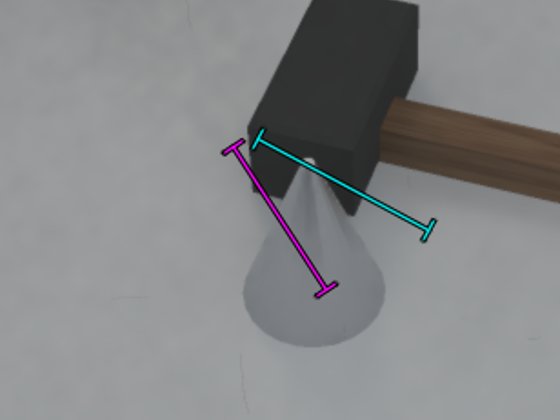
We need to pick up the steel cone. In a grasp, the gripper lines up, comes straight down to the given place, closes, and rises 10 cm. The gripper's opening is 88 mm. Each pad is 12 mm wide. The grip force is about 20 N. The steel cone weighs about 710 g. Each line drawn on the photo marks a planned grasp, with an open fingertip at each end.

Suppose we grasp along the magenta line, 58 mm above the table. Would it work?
No.
